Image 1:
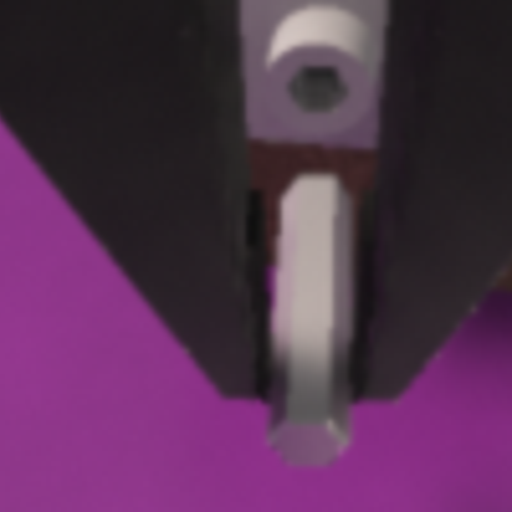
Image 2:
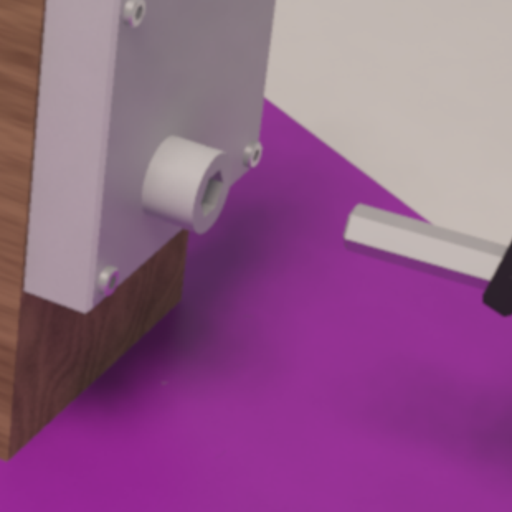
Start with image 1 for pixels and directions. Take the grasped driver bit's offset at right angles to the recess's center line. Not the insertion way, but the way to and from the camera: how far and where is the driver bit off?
1 mm too close to the camera
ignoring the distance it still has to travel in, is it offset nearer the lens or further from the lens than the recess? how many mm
nearer the lens, 1 mm
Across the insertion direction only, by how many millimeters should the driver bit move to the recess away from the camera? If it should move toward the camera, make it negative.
+1 mm
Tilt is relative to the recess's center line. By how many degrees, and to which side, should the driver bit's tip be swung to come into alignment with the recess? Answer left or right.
5 degrees, right
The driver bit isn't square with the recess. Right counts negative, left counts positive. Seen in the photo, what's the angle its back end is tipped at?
-5°
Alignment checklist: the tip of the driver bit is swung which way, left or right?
left
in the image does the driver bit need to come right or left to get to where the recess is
left
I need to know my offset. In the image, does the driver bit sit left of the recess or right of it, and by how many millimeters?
Right of it, 3 mm
